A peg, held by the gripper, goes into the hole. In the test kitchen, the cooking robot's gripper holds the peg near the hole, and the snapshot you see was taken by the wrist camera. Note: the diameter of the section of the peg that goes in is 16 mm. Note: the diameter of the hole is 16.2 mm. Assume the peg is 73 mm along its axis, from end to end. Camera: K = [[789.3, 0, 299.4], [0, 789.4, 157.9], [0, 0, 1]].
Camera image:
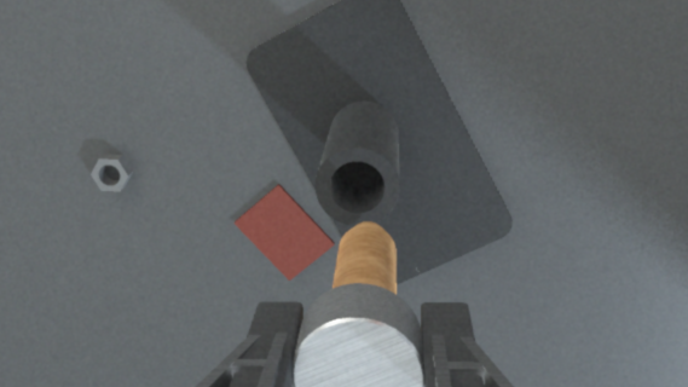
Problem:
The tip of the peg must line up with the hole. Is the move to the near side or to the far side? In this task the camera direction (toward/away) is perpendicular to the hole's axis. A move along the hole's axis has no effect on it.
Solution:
near side
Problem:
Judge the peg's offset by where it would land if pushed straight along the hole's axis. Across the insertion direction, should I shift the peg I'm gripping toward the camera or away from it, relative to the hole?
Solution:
I should shift it toward the camera.
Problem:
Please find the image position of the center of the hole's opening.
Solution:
(357, 187)
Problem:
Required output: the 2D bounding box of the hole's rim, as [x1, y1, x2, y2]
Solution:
[329, 161, 384, 213]
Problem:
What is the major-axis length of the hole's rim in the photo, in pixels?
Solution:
55
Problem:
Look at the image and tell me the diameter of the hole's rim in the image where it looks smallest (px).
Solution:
52
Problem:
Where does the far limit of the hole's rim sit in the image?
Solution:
(354, 213)
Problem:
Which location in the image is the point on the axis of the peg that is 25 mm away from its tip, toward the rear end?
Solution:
(365, 275)
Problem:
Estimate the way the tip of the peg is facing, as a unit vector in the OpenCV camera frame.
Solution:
[0.11, -0.29, 0.95]
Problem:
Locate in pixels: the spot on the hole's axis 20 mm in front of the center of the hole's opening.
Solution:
(354, 211)
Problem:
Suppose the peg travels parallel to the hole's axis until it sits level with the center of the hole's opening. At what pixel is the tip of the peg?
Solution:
(368, 229)
